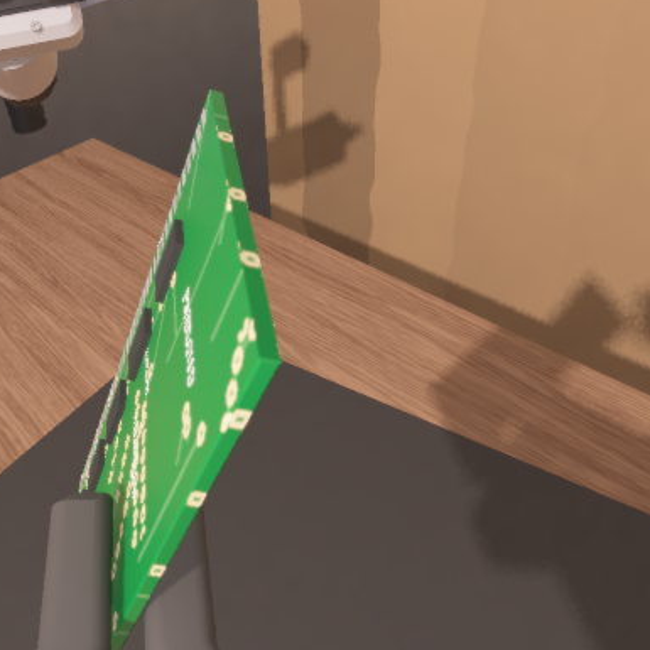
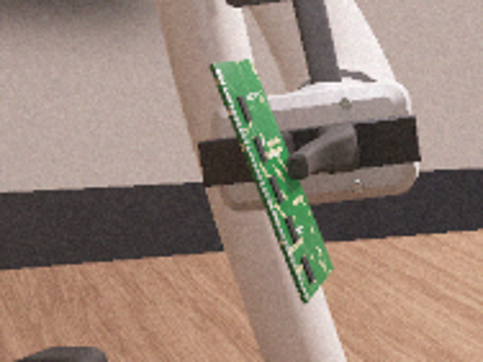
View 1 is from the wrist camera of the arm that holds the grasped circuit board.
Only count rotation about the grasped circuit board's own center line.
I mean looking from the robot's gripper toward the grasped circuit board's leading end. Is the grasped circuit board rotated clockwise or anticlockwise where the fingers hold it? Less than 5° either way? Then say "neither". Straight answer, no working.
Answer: Clockwise

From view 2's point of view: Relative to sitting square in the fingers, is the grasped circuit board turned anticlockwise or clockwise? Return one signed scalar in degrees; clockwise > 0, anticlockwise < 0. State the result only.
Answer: -14

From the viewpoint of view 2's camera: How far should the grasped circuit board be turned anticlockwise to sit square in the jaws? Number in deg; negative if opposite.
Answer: -14

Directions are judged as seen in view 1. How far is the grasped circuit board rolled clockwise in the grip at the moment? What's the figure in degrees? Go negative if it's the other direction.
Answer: 14
